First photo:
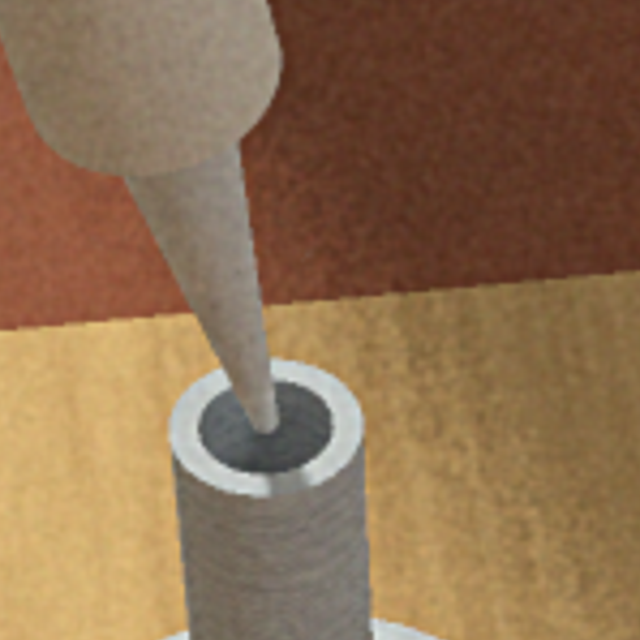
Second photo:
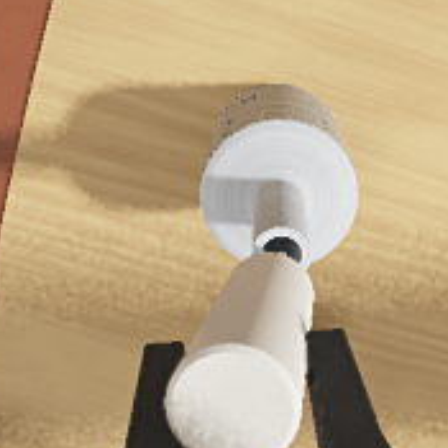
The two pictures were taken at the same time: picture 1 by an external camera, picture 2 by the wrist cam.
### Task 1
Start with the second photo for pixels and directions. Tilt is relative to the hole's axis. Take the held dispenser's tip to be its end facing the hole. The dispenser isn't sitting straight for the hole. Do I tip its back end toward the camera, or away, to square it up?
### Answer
Away

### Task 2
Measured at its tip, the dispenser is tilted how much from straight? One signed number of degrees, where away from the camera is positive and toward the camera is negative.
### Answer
+11°

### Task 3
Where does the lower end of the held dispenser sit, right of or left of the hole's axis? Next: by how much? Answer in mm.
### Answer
right, 0.1 mm

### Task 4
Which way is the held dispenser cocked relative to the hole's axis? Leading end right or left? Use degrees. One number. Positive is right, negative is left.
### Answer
4

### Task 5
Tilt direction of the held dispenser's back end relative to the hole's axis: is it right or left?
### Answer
left

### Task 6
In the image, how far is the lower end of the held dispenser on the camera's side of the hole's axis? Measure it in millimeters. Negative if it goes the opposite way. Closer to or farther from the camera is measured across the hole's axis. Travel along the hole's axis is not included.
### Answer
0.0
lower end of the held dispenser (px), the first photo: x=265, y=422
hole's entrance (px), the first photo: x=266, y=426
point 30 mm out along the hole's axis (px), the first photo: x=247, y=165
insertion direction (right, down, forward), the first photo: [-0.04, 0.64, 0.77]
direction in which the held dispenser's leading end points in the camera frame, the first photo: [0.09, 0.51, 0.86]
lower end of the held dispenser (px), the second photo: x=281, y=255
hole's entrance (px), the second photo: x=281, y=255
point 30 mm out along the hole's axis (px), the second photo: x=283, y=300
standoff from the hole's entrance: 0.4 mm
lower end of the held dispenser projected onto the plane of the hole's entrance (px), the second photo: x=281, y=255
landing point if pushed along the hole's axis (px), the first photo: x=265, y=425

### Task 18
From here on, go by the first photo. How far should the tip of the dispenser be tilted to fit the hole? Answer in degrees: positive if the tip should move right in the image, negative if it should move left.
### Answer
-9°
